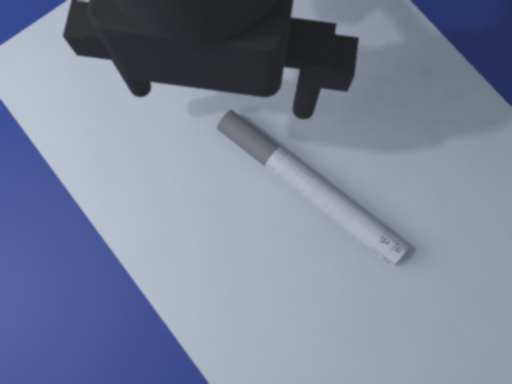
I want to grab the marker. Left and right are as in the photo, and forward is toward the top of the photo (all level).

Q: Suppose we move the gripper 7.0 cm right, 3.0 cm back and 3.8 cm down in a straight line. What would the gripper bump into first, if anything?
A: The marker
